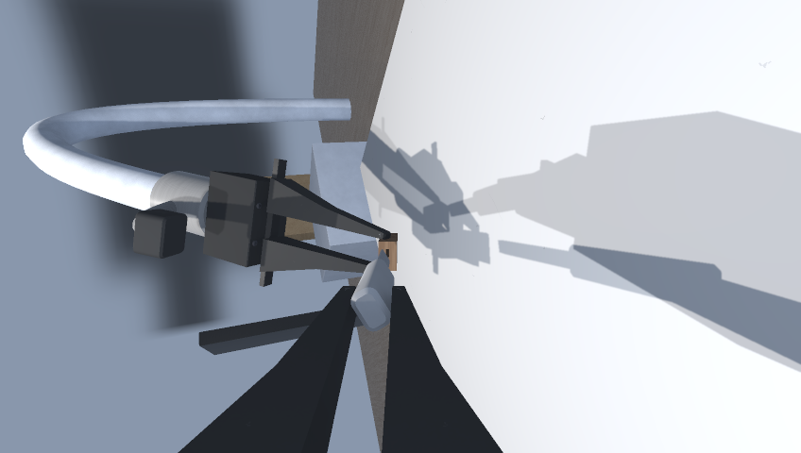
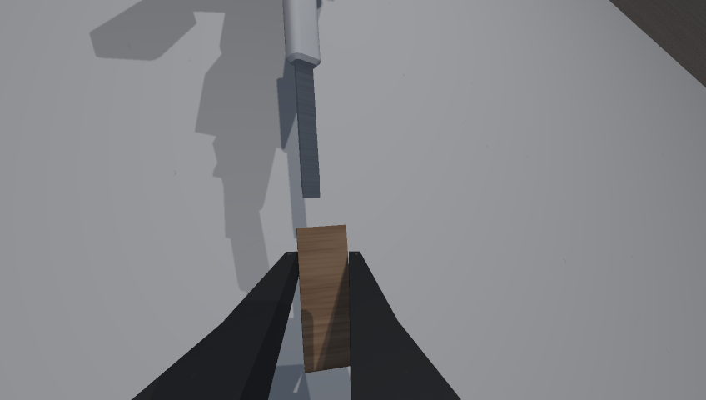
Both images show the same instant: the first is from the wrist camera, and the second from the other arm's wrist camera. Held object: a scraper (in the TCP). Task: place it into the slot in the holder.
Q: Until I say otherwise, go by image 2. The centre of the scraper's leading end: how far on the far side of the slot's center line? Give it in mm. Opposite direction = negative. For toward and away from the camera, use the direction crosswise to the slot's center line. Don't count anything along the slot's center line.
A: -1.0
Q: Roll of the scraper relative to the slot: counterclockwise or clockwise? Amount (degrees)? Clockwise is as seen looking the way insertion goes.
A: 31.6° counterclockwise
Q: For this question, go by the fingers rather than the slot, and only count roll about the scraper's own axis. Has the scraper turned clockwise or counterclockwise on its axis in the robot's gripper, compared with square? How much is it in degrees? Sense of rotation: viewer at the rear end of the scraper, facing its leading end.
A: 31.6° counterclockwise
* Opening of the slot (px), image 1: (387, 256)
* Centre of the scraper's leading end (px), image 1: (385, 254)
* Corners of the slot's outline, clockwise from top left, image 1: (385, 249), (388, 249), (388, 263), (385, 263)
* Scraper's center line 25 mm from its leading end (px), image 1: (384, 260)
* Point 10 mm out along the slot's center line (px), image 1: (386, 258)
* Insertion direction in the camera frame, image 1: [-0.01, -0.10, 1.00]
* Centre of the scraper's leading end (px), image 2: (311, 197)
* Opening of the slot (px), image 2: (320, 226)
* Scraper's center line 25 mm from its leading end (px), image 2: (308, 146)
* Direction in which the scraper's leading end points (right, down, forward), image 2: [0.07, 1.00, -0.06]
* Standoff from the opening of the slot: 14.4 mm
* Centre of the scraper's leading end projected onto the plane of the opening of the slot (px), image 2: (313, 226)
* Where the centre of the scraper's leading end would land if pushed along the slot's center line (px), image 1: (386, 251)
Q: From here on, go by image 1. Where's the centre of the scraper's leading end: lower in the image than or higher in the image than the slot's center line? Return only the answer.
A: Higher
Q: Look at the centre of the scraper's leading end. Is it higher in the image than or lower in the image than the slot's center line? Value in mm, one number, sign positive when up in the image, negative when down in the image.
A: +3.5
